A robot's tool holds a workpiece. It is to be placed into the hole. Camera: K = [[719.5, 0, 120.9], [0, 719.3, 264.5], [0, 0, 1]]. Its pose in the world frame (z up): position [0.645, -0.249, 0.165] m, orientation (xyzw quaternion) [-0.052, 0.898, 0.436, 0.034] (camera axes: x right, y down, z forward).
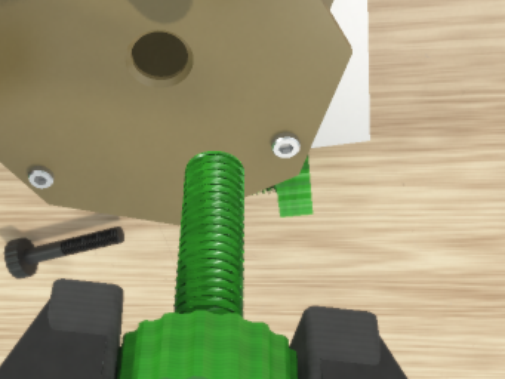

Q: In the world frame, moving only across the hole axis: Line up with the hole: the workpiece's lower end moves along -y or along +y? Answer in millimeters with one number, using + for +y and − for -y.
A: 1.4
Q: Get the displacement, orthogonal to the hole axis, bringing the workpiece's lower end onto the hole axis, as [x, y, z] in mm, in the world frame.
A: [11.2, 1.4, 0.0]
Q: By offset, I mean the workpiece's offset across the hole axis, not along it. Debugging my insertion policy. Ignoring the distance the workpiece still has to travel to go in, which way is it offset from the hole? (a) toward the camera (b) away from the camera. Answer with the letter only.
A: a
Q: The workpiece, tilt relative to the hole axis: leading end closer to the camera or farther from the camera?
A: closer
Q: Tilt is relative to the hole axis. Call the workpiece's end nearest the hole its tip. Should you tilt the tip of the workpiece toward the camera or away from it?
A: away
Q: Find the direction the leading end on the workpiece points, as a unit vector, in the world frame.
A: [0.00, -0.03, -1.00]
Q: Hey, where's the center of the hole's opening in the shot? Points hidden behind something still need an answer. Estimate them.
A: (159, 60)
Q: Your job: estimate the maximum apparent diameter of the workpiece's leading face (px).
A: 59
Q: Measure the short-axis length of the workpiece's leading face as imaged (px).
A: 41
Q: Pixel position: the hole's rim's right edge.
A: (187, 61)
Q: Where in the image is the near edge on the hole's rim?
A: (160, 35)
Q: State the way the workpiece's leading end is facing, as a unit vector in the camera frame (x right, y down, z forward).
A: [0.11, -0.80, 0.59]
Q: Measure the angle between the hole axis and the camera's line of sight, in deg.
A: 35.8
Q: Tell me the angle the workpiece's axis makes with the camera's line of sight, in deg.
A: 45.6
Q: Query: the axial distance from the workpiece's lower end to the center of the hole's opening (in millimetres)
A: 29.9
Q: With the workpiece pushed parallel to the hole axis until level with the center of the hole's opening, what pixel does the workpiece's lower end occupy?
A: (218, 60)
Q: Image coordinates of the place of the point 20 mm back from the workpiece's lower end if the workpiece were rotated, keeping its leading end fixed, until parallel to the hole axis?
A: (211, 265)
